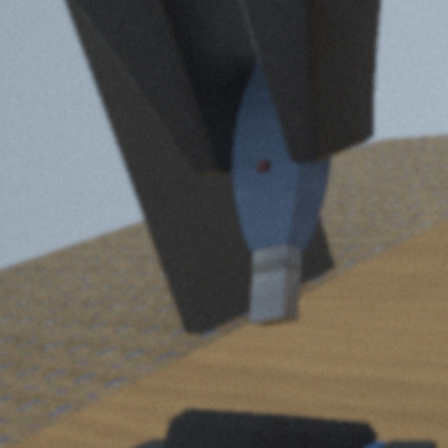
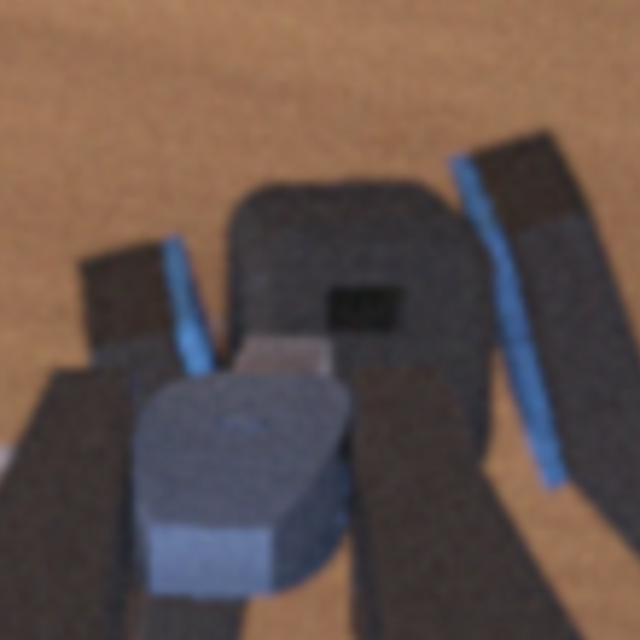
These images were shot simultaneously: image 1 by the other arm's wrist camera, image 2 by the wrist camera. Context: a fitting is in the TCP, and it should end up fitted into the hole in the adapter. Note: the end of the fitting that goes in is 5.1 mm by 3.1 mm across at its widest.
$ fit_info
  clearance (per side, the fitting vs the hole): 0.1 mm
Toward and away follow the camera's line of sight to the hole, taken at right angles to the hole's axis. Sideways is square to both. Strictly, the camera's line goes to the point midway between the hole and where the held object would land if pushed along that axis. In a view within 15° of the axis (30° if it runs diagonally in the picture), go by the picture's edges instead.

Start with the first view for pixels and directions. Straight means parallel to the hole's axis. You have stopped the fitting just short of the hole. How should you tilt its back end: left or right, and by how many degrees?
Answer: Right, 9°
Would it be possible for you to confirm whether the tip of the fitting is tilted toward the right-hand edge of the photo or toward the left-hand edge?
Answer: It is tilted toward the right-hand edge.
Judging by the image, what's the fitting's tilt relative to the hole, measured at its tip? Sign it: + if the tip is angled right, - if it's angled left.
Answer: 9°
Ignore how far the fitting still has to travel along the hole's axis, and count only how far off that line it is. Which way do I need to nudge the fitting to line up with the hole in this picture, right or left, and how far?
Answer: Right, 5 mm
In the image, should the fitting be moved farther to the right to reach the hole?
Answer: Yes
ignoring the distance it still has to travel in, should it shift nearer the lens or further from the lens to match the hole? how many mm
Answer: nearer the lens, 4 mm
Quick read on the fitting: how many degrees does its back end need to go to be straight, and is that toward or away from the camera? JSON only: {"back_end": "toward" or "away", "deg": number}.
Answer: {"back_end": "toward", "deg": 9}
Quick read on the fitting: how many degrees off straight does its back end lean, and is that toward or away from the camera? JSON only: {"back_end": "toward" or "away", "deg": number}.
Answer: {"back_end": "away", "deg": 9}
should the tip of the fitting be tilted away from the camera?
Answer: yes
